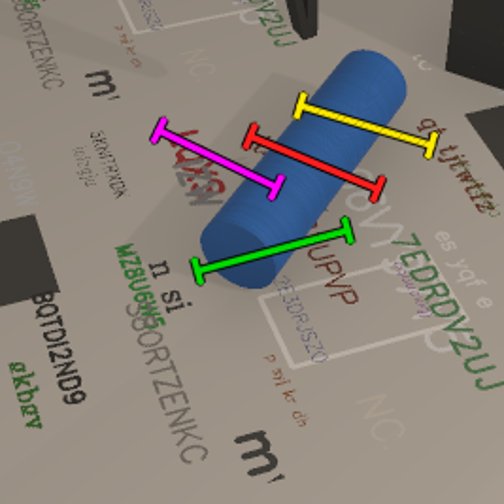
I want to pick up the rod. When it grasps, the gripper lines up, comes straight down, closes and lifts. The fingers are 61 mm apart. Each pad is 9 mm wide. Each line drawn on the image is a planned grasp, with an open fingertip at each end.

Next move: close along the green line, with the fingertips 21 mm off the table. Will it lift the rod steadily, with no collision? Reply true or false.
false
